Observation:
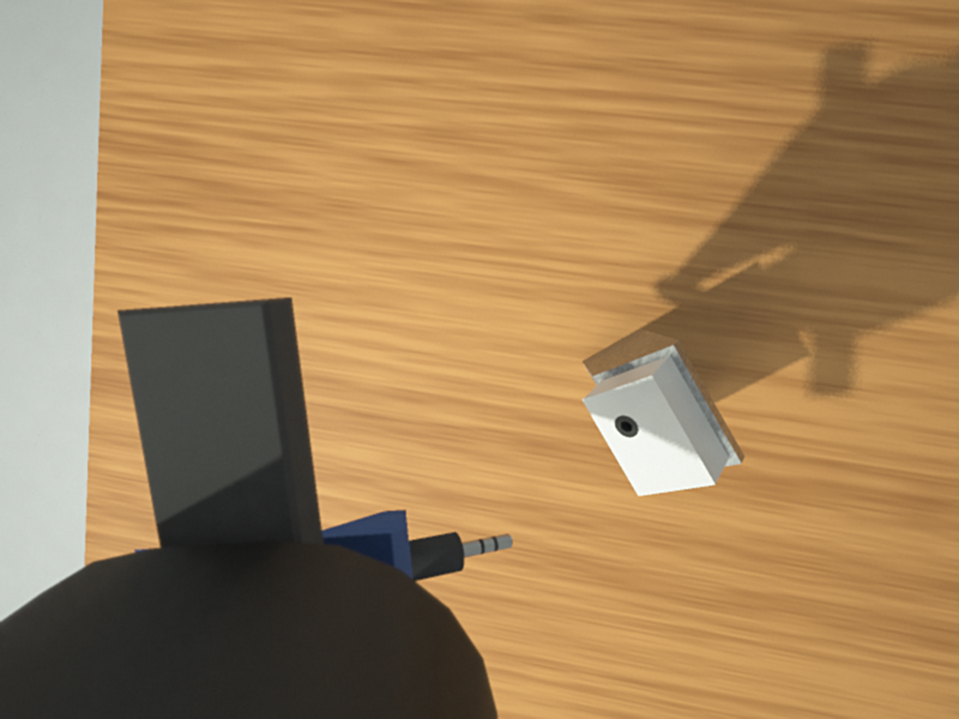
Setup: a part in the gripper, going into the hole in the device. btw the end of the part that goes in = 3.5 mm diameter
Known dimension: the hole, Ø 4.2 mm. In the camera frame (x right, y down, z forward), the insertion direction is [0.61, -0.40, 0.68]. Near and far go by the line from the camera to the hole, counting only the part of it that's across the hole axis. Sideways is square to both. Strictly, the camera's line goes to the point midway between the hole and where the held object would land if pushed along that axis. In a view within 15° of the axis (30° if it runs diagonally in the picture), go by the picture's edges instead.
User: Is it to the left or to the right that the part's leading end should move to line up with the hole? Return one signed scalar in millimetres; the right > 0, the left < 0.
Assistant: 3.4

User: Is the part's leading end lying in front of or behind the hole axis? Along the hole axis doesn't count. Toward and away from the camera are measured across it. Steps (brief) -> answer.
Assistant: Tip at (510, 540), hole at (626, 426)
Gap along the axis ≈ 63.0 mm
Pushed straight in, it lands at (620, 417)
Its miss has a component of 3.6 px toward the viewer
Scale that way ≈ 2.35 px/mm
Offset = 3.6 / 2.35 = 1.5 mm
=> In front

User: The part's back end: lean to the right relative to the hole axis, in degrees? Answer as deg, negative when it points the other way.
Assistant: -31
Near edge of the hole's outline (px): (629, 422)
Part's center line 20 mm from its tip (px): (433, 556)
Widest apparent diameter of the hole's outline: 13 px
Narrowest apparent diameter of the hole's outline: 10 px
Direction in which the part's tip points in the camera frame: [0.91, -0.03, 0.41]
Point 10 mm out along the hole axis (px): (613, 442)
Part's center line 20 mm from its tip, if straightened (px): (457, 599)
